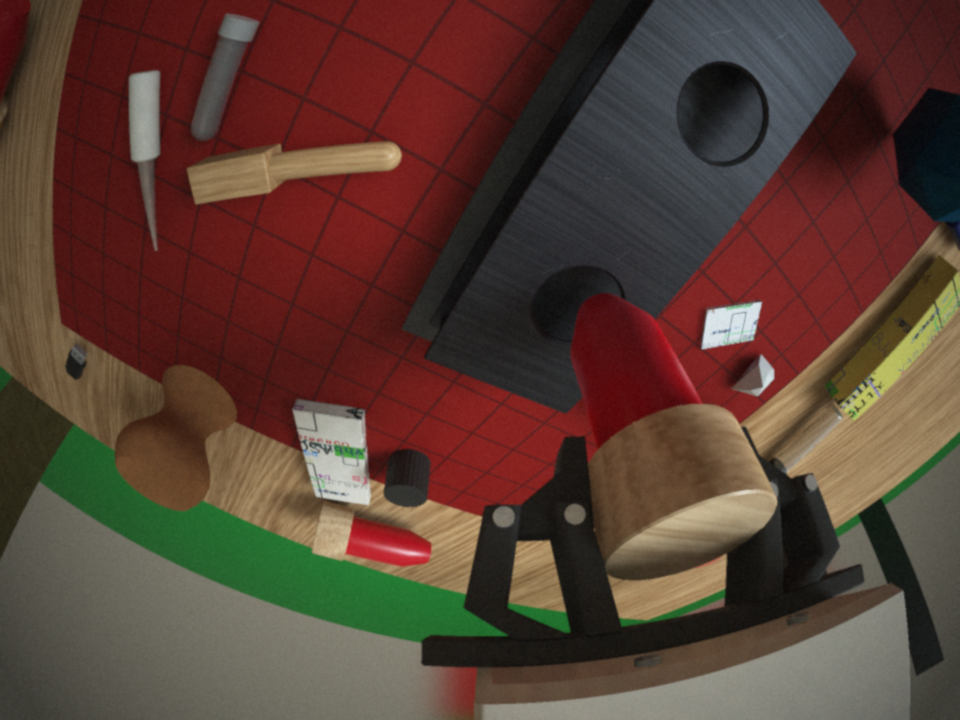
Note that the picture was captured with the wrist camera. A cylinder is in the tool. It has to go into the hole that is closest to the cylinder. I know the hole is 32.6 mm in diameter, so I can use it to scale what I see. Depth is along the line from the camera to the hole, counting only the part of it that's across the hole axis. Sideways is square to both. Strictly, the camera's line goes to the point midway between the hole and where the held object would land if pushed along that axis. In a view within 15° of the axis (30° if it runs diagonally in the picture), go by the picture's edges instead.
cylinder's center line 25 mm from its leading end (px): [622, 360]
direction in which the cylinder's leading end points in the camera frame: [-0.04, -0.64, 0.77]
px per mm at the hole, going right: 2.8
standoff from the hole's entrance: 0.0028 m
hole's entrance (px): [578, 308]
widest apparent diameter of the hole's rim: 90 px
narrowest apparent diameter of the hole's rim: 74 px

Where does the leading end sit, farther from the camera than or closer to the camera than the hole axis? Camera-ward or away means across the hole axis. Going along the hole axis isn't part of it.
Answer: farther

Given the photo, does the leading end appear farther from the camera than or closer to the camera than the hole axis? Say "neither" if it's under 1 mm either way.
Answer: farther

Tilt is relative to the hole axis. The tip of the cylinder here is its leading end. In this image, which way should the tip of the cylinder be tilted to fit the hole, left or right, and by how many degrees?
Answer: Right, 2 degrees

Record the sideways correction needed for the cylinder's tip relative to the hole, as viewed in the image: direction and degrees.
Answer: Right, 2°
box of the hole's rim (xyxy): [534, 268, 622, 344]
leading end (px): [601, 314]
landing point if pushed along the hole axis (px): [599, 309]
